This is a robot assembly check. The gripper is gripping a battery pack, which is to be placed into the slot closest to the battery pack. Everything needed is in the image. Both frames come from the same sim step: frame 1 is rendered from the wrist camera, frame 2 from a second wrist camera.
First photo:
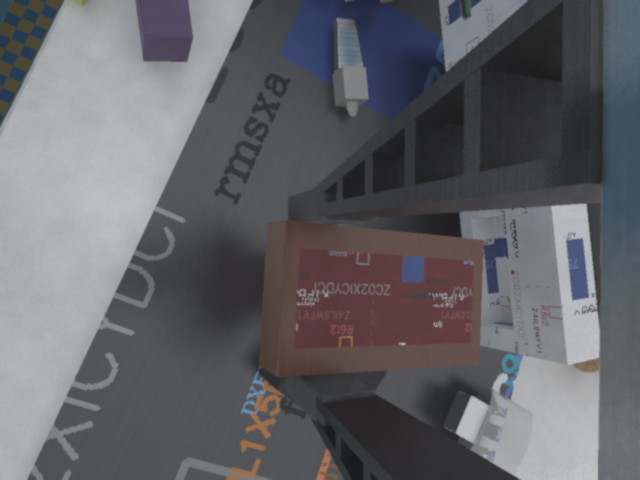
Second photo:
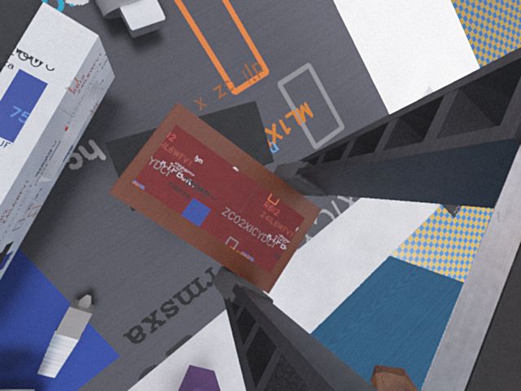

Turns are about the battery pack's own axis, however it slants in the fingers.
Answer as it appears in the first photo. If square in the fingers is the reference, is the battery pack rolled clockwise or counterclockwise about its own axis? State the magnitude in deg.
counterclockwise, 2 deg
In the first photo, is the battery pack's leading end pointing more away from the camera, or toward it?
away
